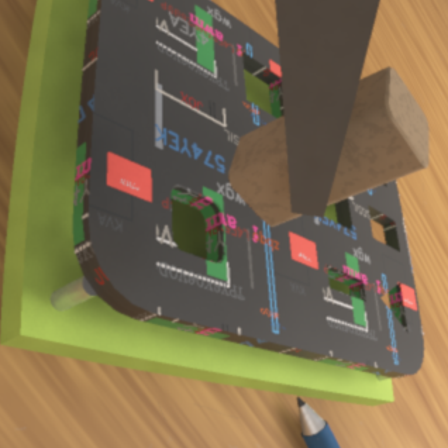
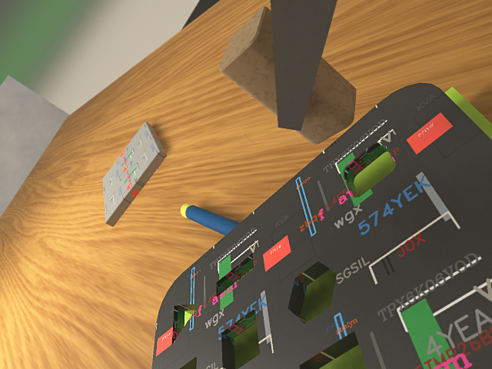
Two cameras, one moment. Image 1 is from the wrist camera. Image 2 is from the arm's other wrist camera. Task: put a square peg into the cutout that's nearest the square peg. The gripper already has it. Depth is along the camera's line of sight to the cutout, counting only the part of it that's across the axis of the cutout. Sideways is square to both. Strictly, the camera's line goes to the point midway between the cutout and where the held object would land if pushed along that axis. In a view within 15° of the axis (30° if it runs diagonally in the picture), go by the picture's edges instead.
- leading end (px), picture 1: [256, 181]
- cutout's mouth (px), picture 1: [198, 224]
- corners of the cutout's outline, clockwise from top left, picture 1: [172, 182], [221, 204], [224, 265], [173, 247]
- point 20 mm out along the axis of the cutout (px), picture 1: [259, 194]
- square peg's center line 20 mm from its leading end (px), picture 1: [332, 148]
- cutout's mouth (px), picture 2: [367, 168]
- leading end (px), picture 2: [334, 117]
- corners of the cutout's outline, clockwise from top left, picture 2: [341, 170], [379, 138], [397, 166], [354, 200]
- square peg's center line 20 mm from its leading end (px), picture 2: [288, 78]
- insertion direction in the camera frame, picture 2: [0.73, 0.52, 0.45]
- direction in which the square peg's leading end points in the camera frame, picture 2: [0.75, 0.50, 0.42]
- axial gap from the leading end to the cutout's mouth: 23.6 mm
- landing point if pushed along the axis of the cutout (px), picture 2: [380, 158]
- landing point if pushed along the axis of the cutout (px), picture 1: [183, 218]
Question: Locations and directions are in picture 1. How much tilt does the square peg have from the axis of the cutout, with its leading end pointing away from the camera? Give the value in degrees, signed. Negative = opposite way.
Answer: -1
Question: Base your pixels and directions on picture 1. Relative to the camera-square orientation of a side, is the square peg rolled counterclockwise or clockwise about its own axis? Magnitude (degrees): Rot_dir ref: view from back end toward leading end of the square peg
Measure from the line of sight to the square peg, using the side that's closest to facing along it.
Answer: 32° counterclockwise
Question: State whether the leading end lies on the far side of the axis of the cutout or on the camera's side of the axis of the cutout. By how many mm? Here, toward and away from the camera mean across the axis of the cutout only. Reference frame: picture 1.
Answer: 4.4 mm to the camera's side
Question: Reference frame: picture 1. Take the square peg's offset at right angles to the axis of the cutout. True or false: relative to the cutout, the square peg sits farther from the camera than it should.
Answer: False
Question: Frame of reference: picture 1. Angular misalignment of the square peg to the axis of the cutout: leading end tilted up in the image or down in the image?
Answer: up
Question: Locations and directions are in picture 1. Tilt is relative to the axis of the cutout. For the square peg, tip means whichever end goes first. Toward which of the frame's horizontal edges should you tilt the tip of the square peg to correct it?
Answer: Toward the bottom edge
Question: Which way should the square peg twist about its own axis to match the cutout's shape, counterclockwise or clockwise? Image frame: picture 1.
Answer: counterclockwise
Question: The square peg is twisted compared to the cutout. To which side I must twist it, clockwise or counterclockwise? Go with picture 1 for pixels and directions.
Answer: Counterclockwise
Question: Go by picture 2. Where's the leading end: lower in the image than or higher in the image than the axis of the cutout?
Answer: higher
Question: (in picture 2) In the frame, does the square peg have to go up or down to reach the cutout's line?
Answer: It has to go down in the frame.
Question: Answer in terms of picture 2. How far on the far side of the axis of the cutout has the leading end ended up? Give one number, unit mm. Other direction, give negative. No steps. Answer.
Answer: -1.1
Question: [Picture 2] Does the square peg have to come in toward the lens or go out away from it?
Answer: out
